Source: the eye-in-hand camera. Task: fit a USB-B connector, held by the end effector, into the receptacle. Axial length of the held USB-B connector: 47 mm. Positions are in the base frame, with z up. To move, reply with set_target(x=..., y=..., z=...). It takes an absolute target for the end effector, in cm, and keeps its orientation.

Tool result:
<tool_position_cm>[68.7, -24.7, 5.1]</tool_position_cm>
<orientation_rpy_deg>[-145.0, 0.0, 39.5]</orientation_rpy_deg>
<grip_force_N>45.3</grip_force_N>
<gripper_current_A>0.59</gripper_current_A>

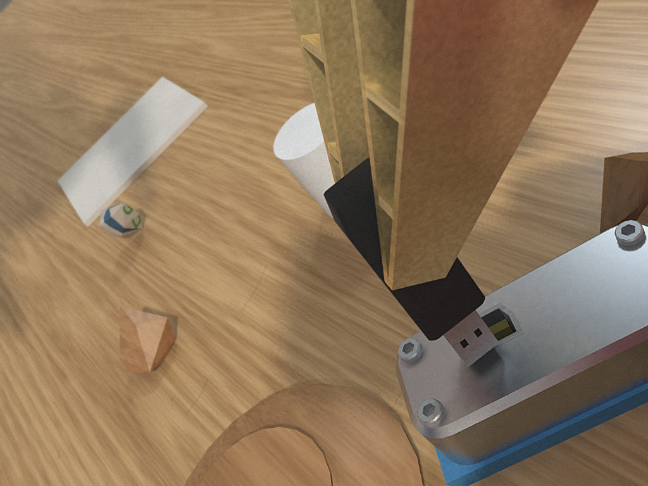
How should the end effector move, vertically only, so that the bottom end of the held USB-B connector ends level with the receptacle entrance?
set_target(x=68.7, y=-24.7, z=4.9)
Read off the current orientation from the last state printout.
[-145.0, 0.0, 39.5]
